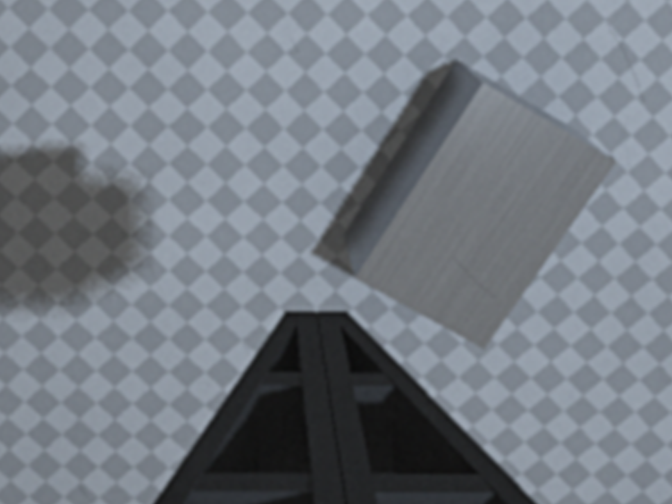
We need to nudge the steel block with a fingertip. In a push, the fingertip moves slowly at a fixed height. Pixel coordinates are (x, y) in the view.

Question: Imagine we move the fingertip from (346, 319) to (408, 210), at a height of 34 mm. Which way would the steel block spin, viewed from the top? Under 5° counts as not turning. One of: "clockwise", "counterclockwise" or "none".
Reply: clockwise
